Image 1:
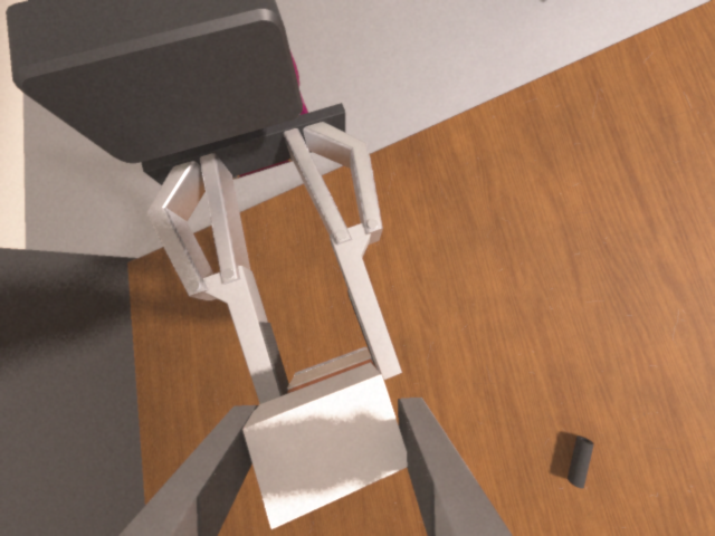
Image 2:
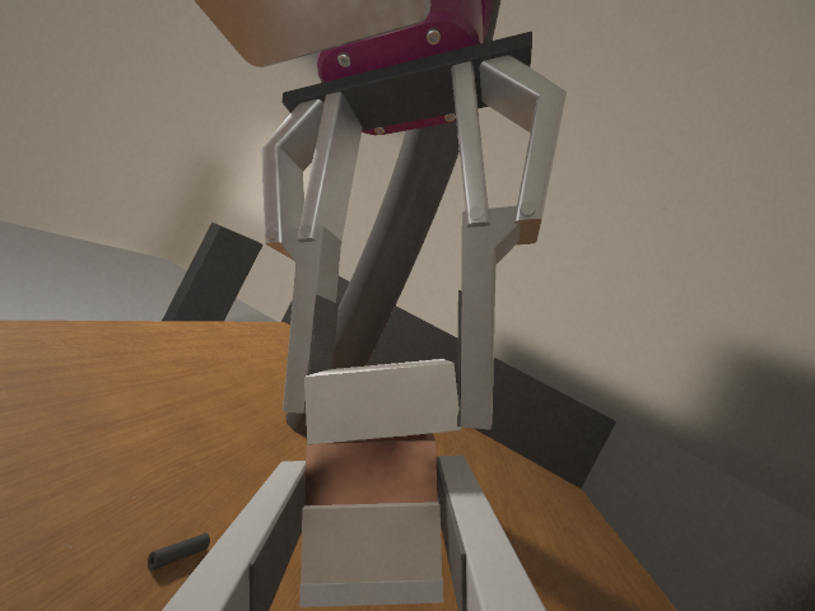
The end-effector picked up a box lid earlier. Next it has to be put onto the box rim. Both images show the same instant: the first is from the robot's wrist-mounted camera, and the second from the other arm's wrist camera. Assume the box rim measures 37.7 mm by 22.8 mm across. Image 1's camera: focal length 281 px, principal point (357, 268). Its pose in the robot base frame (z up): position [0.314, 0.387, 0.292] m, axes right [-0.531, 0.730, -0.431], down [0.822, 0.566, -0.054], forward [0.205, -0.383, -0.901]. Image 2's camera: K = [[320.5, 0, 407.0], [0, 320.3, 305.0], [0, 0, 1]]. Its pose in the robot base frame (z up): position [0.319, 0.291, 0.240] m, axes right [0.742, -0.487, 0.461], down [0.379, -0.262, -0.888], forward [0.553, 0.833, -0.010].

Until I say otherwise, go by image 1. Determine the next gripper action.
Tilt the box lid's tail end 4° left, pivoting on its leading end. Move the box lid 4.1 mm right and 1.6 mm closer to the camera. Then guide it straight on.

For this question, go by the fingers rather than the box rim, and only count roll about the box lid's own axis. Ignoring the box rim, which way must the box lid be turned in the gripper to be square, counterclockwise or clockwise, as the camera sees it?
It must be turned clockwise in the gripper.

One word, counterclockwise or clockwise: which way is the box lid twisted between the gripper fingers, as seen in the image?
counterclockwise
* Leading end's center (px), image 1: (327, 421)
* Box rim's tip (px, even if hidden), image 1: (338, 414)
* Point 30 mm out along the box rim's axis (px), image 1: (338, 460)
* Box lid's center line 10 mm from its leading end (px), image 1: (328, 433)
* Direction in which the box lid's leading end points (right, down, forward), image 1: [-0.14, 0.12, 0.98]
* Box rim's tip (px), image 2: (374, 431)
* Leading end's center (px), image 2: (387, 425)
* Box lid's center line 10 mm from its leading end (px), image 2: (385, 394)
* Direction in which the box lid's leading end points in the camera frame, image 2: [0.09, 0.99, -0.13]
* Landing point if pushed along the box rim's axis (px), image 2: (387, 431)
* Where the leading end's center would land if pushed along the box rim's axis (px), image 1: (327, 419)

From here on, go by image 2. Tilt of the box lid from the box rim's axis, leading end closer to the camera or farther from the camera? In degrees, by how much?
1° closer
